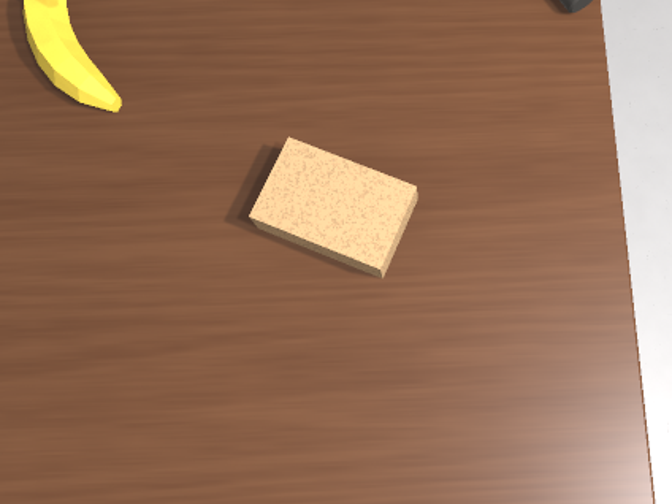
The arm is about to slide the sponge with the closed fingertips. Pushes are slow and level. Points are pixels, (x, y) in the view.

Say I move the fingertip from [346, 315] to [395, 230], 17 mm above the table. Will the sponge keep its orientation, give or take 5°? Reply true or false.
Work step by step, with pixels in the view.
In the view, it goes mostly up.
The center of mass is at [335, 207].
The push's line passes right of the center of mass.
Pushing up, right of the center of mass, turns it counterclockwise.
Answer: false
